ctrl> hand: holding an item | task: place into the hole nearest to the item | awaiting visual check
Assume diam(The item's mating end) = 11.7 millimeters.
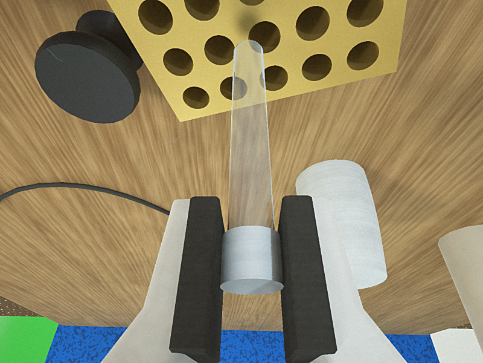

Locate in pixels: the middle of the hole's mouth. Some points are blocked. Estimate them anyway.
x=264, y=38
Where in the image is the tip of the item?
x=248, y=52
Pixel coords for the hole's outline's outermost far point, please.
x=264, y=53
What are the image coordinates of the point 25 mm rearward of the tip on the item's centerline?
x=249, y=94
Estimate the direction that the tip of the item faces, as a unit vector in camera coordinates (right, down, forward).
[0.01, -0.83, 0.56]
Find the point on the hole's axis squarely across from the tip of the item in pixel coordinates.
x=265, y=52
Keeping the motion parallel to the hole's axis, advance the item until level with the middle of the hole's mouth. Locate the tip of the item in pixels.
x=248, y=37
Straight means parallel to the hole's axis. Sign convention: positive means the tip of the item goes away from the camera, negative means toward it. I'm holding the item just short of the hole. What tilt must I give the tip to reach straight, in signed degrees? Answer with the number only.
3
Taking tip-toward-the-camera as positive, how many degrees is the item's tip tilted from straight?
3 degrees
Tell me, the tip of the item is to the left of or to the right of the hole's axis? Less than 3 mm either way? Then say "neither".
Left
